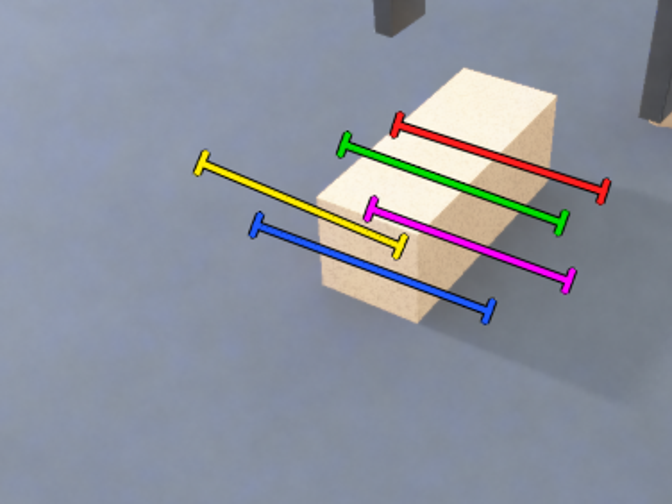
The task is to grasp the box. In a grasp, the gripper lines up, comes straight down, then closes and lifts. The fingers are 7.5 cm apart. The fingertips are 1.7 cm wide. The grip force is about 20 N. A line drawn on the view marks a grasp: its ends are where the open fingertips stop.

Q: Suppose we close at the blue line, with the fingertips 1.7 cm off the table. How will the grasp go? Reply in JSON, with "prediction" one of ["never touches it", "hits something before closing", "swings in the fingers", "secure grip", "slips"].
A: {"prediction": "secure grip"}
